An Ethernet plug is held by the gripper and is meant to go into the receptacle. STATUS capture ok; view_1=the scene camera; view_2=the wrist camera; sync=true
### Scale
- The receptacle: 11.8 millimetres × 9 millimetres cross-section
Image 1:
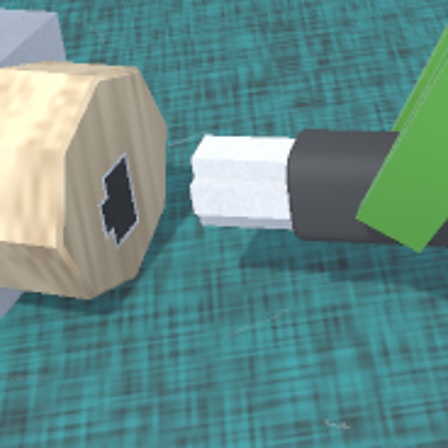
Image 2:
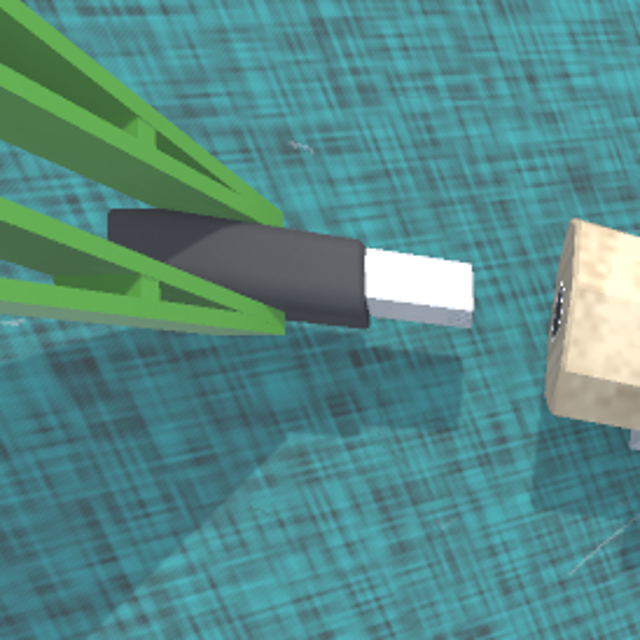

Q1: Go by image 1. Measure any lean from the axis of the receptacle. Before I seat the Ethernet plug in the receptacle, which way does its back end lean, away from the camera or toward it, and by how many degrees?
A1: Away from the camera, by 5 degrees.
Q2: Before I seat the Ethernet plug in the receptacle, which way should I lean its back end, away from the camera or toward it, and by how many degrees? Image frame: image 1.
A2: Toward the camera, by 5 degrees.
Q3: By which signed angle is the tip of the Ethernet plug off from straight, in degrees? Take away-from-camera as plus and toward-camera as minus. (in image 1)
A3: -5°
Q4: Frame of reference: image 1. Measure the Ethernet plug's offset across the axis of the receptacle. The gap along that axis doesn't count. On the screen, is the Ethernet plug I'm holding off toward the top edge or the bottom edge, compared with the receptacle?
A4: top
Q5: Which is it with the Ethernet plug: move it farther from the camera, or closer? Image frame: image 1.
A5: Move it farther from the camera, 0.9 mm.
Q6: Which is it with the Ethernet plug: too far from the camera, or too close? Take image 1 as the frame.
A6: Too close to the camera, 0.9 mm.
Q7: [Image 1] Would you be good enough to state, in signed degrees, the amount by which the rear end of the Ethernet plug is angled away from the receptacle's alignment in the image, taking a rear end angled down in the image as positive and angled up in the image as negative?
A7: -3°
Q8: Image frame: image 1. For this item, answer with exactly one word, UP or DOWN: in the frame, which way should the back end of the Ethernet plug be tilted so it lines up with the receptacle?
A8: DOWN
